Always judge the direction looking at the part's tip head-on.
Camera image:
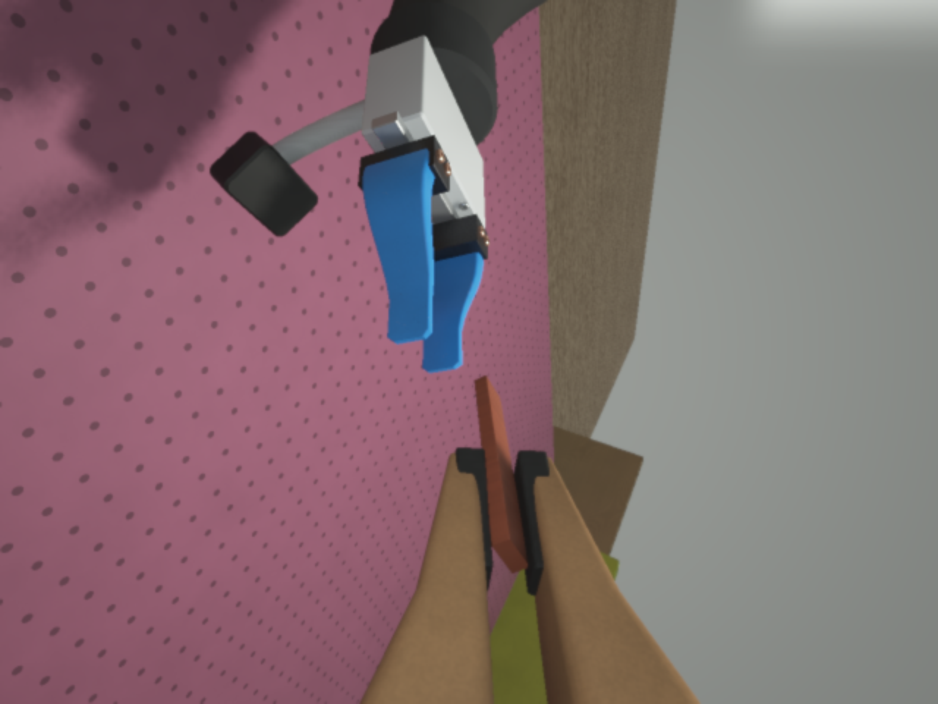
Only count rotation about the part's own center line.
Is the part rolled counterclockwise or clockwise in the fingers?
clockwise
